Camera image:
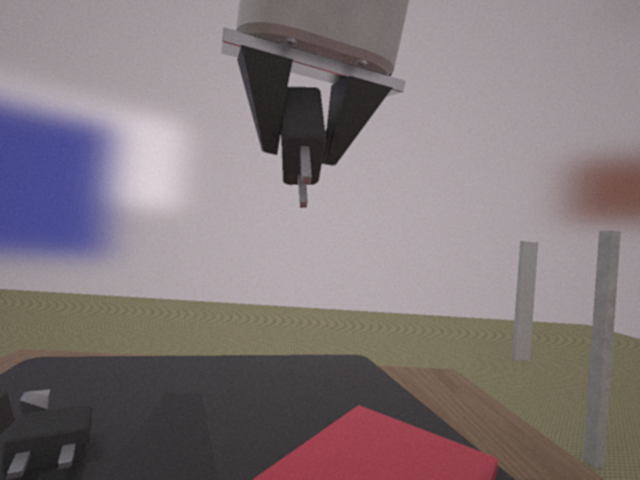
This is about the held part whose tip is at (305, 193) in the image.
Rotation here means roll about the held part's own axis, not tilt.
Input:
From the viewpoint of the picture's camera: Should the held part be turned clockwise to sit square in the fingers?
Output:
Yes
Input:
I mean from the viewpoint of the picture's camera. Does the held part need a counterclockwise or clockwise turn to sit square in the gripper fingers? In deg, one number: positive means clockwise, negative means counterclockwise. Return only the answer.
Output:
14
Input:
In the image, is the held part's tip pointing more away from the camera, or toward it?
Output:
Toward
